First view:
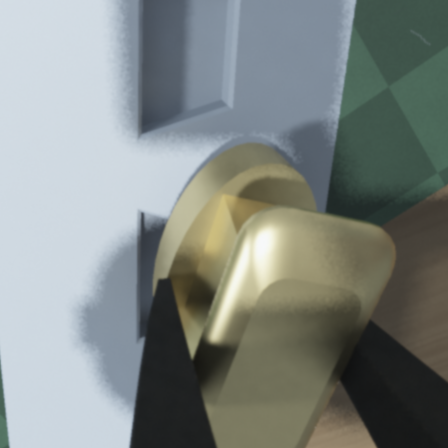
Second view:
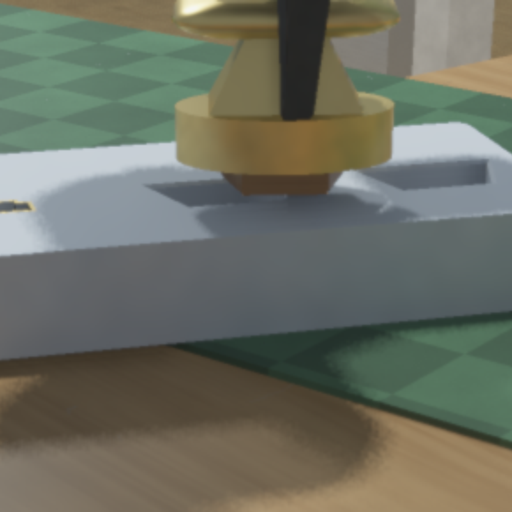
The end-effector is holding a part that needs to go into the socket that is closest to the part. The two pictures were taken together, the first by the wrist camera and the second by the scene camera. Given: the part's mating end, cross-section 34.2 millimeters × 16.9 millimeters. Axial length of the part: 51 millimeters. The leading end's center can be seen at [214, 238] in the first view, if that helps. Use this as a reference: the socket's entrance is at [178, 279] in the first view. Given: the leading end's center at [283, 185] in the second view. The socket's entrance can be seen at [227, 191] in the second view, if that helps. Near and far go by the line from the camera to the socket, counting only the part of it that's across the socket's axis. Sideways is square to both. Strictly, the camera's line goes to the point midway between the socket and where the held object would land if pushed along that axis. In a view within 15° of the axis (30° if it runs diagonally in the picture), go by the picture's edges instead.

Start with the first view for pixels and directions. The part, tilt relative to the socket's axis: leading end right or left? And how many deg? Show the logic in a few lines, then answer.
Leading end at [214, 238]
50 mm back along its center line: [277, 371]
If it were straight, that would be at [273, 367]
The difference has a component of 3.0 px right
At about 5.84 px/mm, that's 3.0 / 5.84 = 0.5 mm
Its back end leans asin(0.5 / 50) = 1° that way, so its leading end points left
Answer: 1 degree left
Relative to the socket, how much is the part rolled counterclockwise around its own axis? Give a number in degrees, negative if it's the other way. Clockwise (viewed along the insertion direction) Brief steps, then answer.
Across its leading end, its midline runs from [185, 232] to [243, 244]
Matched to the socket, that would run from [183, 239] to [245, 237]
So it's rolled about 14° clockwise
Answer: -14
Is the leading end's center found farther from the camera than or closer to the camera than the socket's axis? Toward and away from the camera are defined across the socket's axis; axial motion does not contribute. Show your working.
The first view: leading end at [214, 238], socket at [178, 279]
The second view: leading end at [283, 185], socket at [227, 191]
Let g be the gap along the axis, d the offset away from the first view's camera, and s the offset to the right in the first view
s ≈ 12.5 mm
In the first view it looks -7.6 mm out along the axis: 0.53 g + 0.85 d - 0.07 s = -7.6
In the second view it looks 1.6 mm out along the axis: 0.96 g - 0.17 d - 0.24 s = 1.6
Solving: g = 3.1 mm, d = -9.8 mm
Answer: Closer
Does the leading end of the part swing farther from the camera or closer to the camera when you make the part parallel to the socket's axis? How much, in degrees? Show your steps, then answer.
If it were straight, the part would be seen about 29° from end-on
It's seen about 30° from end-on
Its back end leans 30 - 29 = 1° farther from the camera, so its leading end points closer to the camera
Answer: 1 degree farther
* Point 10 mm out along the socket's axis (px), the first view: [184, 299]
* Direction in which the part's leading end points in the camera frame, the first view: [-0.04, -0.38, 0.92]
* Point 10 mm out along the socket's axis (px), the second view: [227, 155]
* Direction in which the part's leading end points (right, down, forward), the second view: [0.01, 0.88, 0.48]
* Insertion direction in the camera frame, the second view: [0.00, 0.89, 0.46]
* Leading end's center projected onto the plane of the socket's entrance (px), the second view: [283, 196]
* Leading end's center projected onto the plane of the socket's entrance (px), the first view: [212, 233]
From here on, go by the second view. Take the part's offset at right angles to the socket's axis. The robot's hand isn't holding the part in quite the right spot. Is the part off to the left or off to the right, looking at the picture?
It's off to the right.
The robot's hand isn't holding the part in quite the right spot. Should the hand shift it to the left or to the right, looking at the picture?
It should shift it to the left.
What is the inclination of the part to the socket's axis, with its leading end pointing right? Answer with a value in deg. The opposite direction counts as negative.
1
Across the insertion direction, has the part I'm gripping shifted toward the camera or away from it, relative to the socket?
It has shifted toward the camera.
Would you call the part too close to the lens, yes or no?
Yes
